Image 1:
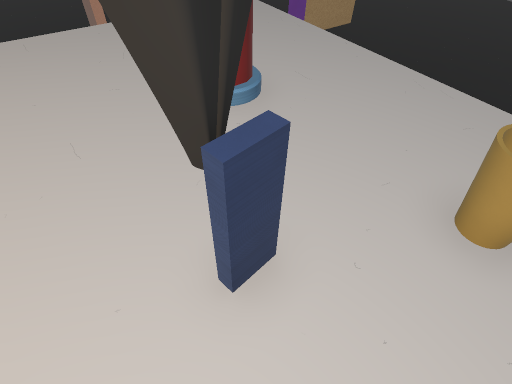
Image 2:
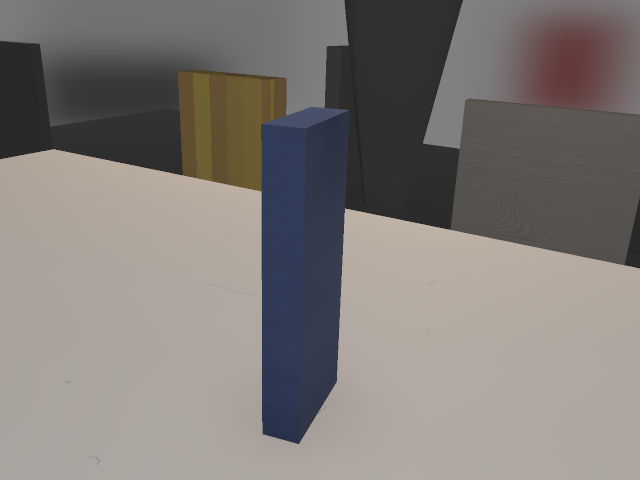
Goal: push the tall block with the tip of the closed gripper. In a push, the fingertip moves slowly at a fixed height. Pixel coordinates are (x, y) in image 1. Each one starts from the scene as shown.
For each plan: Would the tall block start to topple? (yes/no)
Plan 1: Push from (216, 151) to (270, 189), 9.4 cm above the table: yes
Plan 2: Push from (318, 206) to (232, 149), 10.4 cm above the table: yes
